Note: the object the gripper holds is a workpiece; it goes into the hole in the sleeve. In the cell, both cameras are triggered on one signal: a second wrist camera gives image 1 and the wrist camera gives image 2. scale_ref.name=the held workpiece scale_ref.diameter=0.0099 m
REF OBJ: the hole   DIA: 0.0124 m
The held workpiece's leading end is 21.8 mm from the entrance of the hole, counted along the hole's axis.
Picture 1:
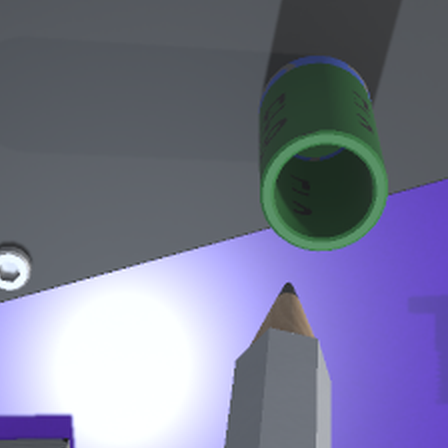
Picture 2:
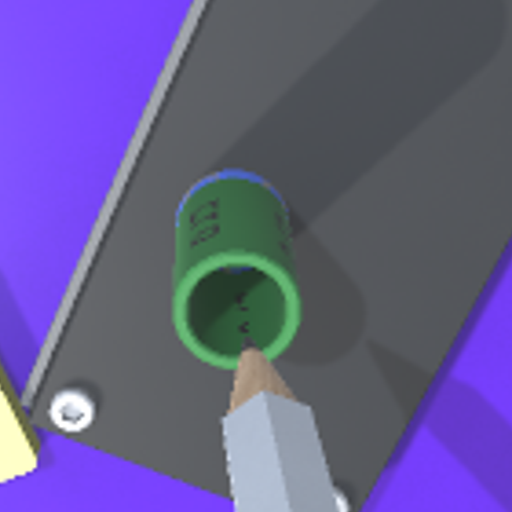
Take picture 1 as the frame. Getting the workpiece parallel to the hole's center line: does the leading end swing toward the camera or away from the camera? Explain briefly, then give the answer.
If it were straight, the workpiece would be seen about 24° from end-on
It's seen about 21° from end-on
Its tail end leans 24 - 21 = 3° toward the camera, so its leading end points away from the camera
Answer: toward

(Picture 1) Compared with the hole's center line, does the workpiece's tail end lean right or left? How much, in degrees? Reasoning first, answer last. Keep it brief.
Leading end at [288, 286]
30 mm back along its center line: [281, 397]
If it were straight, that would be at [294, 409]
The difference has a component of 11.9 px left
At about 10.29 px/mm, that's 11.9 / 10.29 = 1.2 mm
Its tail end leans asin(1.2 / 30) = 2° that way, so its leading end points right
Answer: left, 2 degrees

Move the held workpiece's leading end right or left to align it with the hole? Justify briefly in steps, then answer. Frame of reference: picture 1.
Leading end at [288, 286], hole at [323, 193]
Gap along the axis ≈ 21.8 mm
Pushed straight in, it lands at [285, 217]
Its miss has a component of 40.5 px left
Scale that way ≈ 8.02 px/mm
Offset = 40.5 / 8.02 = 5.0 mm
Answer: right

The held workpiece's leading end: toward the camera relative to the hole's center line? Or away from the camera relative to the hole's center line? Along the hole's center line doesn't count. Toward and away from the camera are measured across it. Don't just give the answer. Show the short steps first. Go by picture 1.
Picture 1: leading end at [288, 286], hole at [323, 193]
Picture 2: leading end at [247, 340], hole at [237, 312]
Let g be the gap along the axis, d the offset away from picture 1's camera, and s the offset to the right in picture 1
s ≈ -5.0 mm
In picture 1 it looks 9.9 mm out along the axis: 0.35 g + 0.94 d + 0.03 s = 9.9
In picture 2 it looks 3.1 mm out along the axis: 0.38 g - 0.56 d + 0.74 s = 3.1
Solving: g = 21.7 mm, d = 2.6 mm
Answer: away

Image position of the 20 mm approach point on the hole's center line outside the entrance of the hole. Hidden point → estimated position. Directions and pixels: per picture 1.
[330, 254]

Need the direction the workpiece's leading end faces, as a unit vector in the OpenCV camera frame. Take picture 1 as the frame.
[0.14, -0.49, 0.86]

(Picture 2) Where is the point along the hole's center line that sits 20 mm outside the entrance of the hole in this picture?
[241, 379]

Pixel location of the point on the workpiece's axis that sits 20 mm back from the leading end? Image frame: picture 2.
[265, 419]

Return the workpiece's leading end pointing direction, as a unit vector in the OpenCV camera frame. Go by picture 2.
[-0.05, -0.55, 0.84]

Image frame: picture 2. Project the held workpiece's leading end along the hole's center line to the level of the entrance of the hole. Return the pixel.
[243, 269]
